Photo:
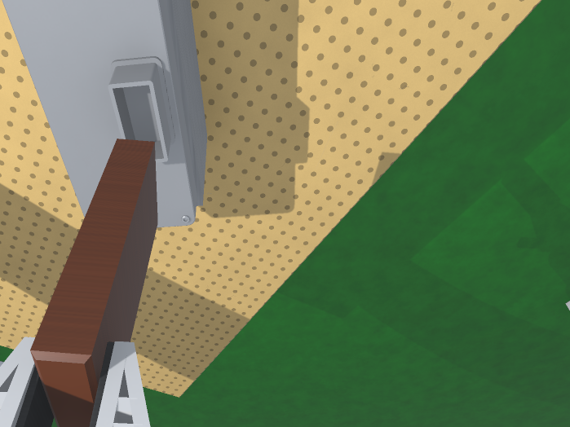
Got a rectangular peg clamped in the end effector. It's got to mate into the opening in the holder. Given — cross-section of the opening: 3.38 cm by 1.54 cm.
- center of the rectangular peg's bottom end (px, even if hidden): [139, 181]
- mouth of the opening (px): [139, 125]
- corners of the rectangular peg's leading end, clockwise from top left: [122, 140], [151, 143], [154, 217], [128, 215]
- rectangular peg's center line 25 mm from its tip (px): [125, 228]
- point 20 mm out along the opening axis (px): [133, 149]
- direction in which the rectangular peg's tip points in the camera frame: [0.05, -0.73, 0.69]
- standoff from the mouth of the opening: 67.3 mm
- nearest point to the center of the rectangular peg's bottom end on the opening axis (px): [115, 221]
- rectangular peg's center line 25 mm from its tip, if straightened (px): [128, 231]
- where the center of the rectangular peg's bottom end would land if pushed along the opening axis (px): [159, 88]
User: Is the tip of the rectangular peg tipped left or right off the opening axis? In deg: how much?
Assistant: 3 degrees right
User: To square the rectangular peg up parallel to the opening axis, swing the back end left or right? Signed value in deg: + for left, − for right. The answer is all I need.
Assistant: -3
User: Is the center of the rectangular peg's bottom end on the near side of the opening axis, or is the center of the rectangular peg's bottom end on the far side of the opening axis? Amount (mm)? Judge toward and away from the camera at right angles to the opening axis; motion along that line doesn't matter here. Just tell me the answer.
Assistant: 18.6 mm to the near side
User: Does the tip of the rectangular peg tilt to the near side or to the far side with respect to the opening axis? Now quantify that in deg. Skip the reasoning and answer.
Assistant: 1 degree to the far side
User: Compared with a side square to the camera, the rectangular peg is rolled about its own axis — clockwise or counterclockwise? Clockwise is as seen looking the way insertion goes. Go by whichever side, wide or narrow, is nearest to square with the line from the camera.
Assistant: counterclockwise
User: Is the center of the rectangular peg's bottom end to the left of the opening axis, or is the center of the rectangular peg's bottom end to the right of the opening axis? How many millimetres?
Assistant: 4.6 mm right
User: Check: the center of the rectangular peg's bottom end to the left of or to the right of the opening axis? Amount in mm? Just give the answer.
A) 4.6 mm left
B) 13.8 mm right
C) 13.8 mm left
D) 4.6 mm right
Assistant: D
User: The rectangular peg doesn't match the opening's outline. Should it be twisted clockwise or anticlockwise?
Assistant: anticlockwise
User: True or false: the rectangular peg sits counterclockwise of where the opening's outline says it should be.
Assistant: False.
